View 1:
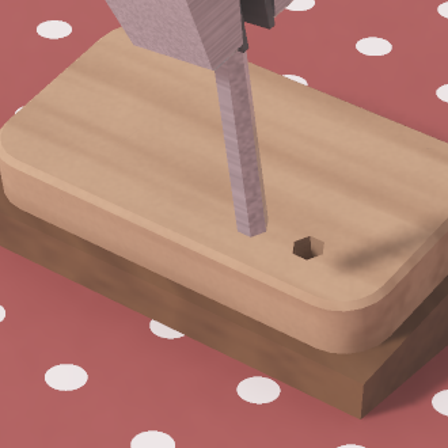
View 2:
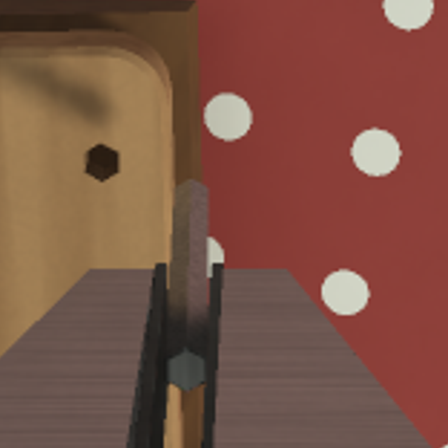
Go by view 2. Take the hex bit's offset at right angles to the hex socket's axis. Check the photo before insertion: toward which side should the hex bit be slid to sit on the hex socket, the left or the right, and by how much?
The left, 9 mm
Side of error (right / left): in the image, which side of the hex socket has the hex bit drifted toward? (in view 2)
Right
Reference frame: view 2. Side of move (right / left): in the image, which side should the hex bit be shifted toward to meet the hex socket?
Left
